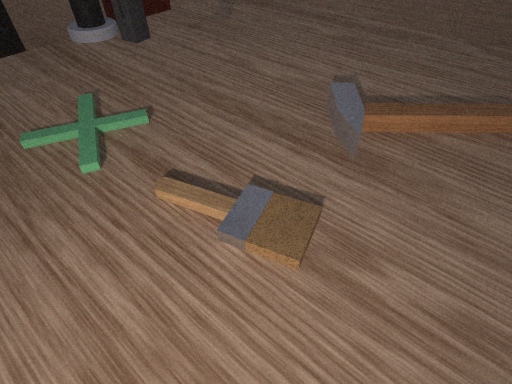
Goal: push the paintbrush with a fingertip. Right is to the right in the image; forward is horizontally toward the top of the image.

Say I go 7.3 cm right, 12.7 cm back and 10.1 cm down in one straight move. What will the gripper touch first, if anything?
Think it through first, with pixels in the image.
Path of the gripper's tip: (136, 38) to (223, 234)
Height above the table: 12.2 cm to 2.2 cm
Nothing is in the way.
Answer: Nothing
